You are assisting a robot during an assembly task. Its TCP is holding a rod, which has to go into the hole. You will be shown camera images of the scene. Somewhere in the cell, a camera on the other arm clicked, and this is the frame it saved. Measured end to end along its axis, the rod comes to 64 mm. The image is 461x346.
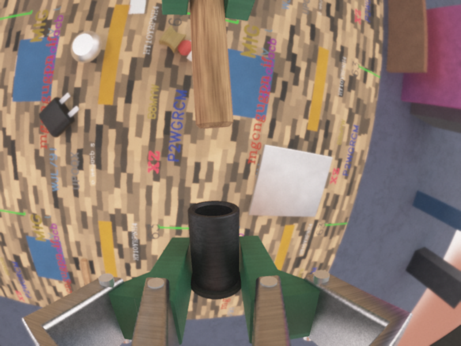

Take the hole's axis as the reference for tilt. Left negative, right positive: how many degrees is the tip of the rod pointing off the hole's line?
4°
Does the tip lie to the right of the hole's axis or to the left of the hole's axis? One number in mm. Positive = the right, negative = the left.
+0.9
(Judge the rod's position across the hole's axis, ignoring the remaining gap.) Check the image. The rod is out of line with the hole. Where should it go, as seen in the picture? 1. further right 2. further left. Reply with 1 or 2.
2
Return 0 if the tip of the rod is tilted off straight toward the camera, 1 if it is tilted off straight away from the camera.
0
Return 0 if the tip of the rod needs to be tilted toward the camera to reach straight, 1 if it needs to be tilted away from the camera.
1
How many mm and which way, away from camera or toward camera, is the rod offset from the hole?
2.0 mm toward the camera.
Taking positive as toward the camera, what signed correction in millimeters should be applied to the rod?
-2.0 mm
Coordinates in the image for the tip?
(214, 127)
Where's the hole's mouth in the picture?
(213, 208)
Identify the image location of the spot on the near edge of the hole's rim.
(213, 214)
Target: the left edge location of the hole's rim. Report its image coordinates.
(194, 208)
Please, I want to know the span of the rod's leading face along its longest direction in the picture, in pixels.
30
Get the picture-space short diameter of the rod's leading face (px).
2
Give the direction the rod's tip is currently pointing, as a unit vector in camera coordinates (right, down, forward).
[0.07, 0.99, 0.15]
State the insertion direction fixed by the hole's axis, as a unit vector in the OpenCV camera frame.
[0.01, 0.98, 0.19]
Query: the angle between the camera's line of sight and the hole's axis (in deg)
71
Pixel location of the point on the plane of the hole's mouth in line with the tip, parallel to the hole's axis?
(216, 210)
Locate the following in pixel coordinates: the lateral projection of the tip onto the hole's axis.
(211, 127)
